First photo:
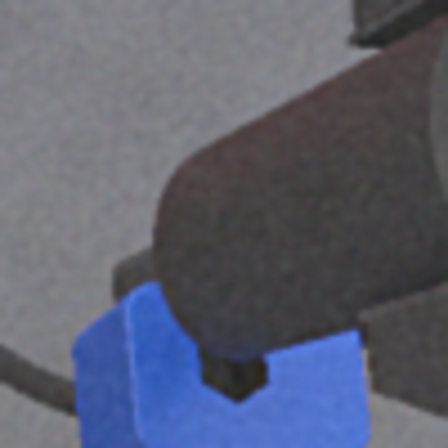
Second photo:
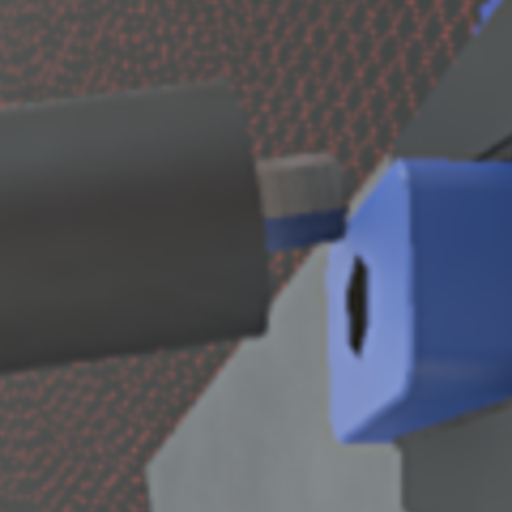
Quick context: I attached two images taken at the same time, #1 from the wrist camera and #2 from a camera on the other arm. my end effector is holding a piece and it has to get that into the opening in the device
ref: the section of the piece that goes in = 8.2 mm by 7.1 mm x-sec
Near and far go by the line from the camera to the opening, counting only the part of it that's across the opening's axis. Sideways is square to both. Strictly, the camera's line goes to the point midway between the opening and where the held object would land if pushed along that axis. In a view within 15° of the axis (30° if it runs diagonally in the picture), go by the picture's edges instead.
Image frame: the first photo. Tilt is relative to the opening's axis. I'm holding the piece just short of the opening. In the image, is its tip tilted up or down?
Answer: Up
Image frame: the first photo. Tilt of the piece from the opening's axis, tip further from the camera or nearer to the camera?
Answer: Further
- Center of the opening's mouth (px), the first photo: (233, 362)
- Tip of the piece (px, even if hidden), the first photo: (200, 264)
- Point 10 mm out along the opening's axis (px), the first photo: (275, 336)
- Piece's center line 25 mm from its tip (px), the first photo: (304, 222)
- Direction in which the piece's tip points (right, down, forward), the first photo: [-0.39, 0.12, 0.91]
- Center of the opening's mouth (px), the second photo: (357, 306)
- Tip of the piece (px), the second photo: (338, 195)
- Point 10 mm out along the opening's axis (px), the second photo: (242, 304)
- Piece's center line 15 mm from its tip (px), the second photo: (170, 218)
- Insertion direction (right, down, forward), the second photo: [0.99, 0.00, 0.15]
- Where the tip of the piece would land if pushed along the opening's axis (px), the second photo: (345, 196)
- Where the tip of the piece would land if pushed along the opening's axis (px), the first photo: (197, 266)
